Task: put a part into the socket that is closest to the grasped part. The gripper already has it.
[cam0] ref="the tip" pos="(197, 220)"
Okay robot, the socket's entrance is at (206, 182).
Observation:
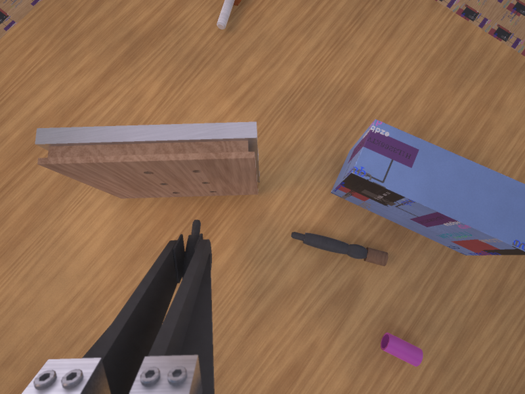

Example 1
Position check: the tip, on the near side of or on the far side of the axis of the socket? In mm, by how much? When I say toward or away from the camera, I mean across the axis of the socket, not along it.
Can't tell exactly from this view: somewhere between 3 mm to the near side and 10 mm to the far side. A closer look or another angle would help.

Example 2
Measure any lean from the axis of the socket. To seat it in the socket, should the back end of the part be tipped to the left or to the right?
right

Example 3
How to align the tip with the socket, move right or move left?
right

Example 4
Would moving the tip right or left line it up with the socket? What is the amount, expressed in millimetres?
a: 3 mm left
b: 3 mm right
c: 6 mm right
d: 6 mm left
c

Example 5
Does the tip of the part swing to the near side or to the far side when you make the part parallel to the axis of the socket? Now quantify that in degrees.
Can't tell exactly from this view: probably between 22 deg to the near side and 8 deg to the far side. I'd look again from closer, or from another side.

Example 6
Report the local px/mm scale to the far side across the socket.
0.3

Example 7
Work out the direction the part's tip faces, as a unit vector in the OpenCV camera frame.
[0.06, -0.96, 0.27]

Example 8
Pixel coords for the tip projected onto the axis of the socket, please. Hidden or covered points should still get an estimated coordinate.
(206, 220)

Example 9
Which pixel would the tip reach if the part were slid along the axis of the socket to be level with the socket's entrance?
(197, 182)

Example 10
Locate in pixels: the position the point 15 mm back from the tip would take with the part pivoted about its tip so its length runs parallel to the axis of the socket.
(196, 242)

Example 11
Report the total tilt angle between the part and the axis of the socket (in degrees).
7
